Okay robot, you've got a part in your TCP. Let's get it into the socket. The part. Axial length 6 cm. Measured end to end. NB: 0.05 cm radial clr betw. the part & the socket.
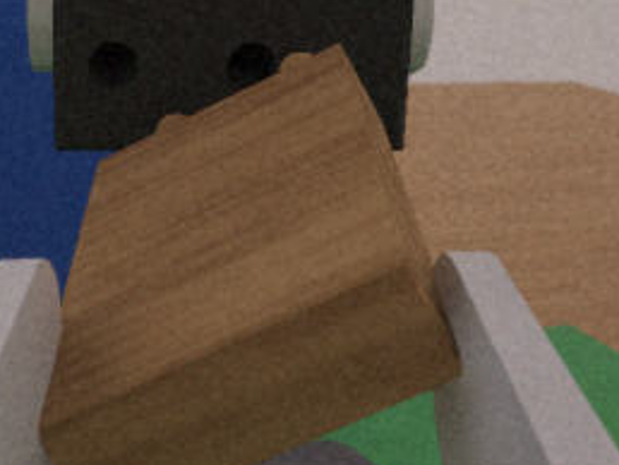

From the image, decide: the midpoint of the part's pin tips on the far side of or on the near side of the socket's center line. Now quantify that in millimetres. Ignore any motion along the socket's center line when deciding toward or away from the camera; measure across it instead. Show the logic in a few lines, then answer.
Tip at (238, 101), socket at (182, 66)
Gap along the axis ≈ 2.1 mm
Pushed straight in, it lands at (236, 95)
Its miss has a component of 38.1 px to the far side
Scale that way ≈ 6.71 px/mm
Offset = 38.1 / 6.71 = 5.7 mm
Answer: 5.7 mm to the far side
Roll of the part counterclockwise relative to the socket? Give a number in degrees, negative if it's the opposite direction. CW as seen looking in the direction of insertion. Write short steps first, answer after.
Across its tip, its midline runs from (159, 140) to (319, 61)
Matched to the socket, that would run from (147, 98) to (328, 104)
So it's rolled about 30° counterclockwise
Answer: +30
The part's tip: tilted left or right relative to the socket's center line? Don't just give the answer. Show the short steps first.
Tip at (238, 101)
50 mm back along its center line: (244, 323)
If it were straight, that would be at (285, 306)
The difference has a component of 43.1 px left
At about 11.0 px/mm, that's 43.1 / 11.0 = 3.9 mm
Its back end leans asin(3.9 / 50) = 4° that way, so its tip points right
Answer: right
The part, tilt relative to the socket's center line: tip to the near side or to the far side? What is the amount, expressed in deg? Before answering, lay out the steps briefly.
If it were straight, the part would be seen about 22° from end-on
It's seen about 24° from end-on
Its back end leans 24 - 22 = 2° to the far side, so its tip points to the near side
Answer: 2° to the near side
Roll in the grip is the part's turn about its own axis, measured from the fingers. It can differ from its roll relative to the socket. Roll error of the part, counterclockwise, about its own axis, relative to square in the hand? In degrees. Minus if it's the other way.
+27
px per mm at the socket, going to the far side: 6.8
